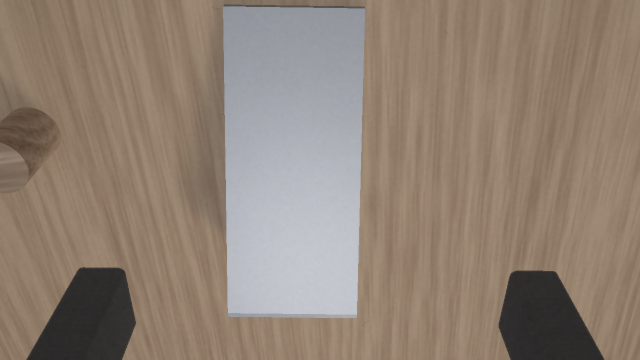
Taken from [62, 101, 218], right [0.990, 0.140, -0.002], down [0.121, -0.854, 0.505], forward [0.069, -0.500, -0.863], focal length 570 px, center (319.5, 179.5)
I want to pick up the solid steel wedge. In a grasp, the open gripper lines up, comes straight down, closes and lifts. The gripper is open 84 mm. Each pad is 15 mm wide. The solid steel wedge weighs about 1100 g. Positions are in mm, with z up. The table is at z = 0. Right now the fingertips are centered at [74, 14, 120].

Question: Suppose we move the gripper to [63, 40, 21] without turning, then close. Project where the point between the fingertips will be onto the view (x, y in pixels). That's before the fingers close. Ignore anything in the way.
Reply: [300, 45]

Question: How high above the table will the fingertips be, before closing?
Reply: 21 mm

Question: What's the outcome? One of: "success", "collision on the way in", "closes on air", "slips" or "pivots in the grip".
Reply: closes on air

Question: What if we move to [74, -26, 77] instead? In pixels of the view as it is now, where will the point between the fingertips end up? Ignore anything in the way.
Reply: [301, 299]
